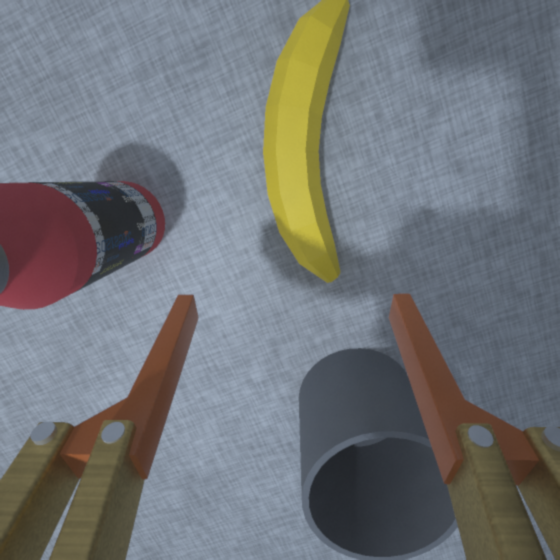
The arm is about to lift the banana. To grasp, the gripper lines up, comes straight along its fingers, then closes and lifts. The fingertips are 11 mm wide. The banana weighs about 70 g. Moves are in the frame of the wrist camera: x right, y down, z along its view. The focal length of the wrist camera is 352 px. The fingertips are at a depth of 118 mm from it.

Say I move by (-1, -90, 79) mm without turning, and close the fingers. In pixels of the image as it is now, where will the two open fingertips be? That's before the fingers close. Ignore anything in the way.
(227, 136) and (343, 134)

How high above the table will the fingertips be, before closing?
10 mm

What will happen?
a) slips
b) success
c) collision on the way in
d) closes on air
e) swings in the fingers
b

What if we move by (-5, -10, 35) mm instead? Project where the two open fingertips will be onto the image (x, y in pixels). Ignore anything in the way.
(203, 277) and (353, 277)

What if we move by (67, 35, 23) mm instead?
(376, 388) and (542, 389)

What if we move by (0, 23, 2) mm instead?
(198, 371) and (388, 372)

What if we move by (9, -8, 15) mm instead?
(230, 281) and (402, 280)
